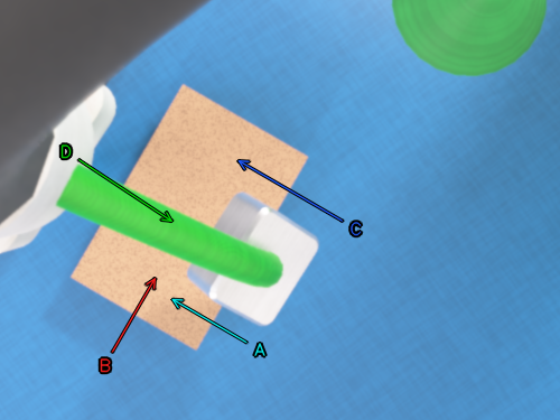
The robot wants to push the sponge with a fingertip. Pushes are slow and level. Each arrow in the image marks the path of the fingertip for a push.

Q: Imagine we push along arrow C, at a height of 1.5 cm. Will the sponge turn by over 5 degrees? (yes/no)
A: yes
